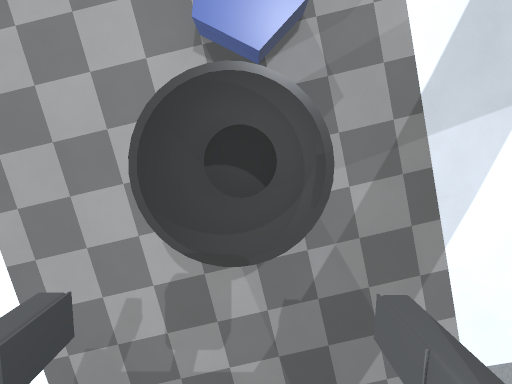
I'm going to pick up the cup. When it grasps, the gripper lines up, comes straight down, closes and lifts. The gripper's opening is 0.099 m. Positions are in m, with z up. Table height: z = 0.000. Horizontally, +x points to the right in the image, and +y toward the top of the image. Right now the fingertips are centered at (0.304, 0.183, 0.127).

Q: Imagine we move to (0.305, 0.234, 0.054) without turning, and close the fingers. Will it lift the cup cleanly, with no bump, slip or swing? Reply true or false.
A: true

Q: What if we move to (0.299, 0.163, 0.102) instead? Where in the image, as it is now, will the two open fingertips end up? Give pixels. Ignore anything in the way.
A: (99, 327) and (335, 328)

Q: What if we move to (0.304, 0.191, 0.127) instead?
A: (69, 292) and (374, 294)
